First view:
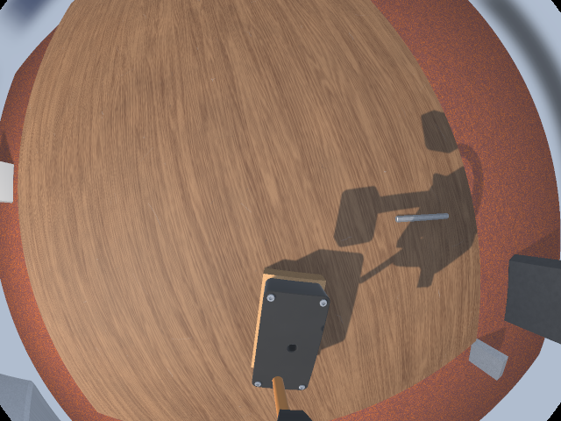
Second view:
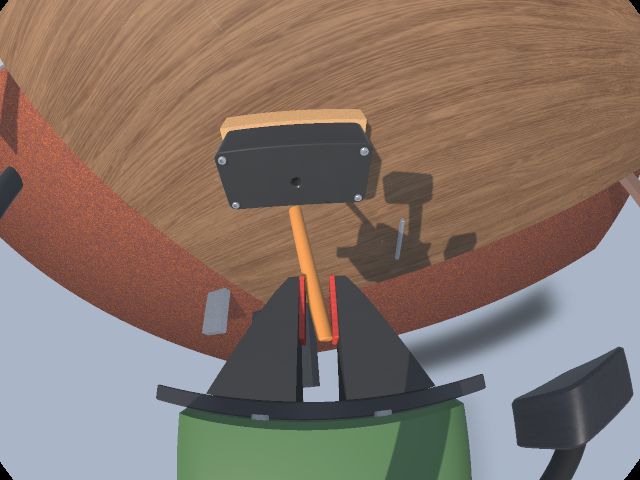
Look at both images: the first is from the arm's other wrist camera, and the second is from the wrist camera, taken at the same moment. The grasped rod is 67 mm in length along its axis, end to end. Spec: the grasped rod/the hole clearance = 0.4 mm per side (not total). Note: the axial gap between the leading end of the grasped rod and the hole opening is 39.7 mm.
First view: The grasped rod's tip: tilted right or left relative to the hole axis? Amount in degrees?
5° left
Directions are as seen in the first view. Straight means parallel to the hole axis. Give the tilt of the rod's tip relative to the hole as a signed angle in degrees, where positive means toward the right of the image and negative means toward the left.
-5°
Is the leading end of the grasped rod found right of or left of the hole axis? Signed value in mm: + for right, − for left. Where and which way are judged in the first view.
-12
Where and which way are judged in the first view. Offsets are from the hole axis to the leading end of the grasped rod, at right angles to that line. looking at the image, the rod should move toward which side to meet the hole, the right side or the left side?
the right side
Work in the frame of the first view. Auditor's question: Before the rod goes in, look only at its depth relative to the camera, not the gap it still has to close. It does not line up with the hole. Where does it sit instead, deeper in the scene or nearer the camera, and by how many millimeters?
Nearer the camera, 2 mm
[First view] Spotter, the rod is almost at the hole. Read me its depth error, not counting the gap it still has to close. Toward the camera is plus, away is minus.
+2 mm
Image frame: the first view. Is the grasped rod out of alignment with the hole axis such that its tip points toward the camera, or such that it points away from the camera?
away
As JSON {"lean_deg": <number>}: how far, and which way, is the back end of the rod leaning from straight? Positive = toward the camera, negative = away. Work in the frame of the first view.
{"lean_deg": 8}
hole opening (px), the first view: (292, 348)
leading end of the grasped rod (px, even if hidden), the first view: (277, 379)
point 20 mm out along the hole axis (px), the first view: (294, 363)
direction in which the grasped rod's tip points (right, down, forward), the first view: [-0.10, 0.18, 0.98]
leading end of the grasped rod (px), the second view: (295, 210)
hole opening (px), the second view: (296, 182)
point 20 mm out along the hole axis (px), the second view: (296, 202)
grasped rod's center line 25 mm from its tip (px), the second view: (304, 249)
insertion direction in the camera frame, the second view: [-0.07, -0.77, 0.64]
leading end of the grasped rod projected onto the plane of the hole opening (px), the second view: (295, 167)
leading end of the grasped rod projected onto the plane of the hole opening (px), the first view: (277, 346)
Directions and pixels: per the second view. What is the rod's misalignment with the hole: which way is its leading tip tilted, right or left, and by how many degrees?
Left, 9 degrees
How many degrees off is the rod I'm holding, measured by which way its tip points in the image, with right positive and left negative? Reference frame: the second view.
-9°
